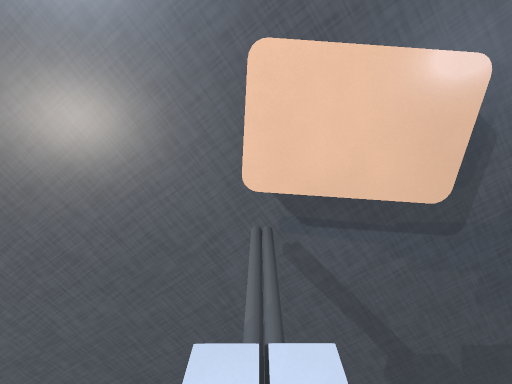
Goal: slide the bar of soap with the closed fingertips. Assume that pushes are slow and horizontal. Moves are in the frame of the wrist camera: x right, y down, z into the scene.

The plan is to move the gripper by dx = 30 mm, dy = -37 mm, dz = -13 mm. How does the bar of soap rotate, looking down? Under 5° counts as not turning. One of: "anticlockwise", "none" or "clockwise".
none

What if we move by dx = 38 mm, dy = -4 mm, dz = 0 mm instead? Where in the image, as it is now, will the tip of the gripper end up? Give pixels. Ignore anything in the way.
(333, 227)

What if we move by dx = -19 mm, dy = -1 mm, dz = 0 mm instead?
(226, 233)
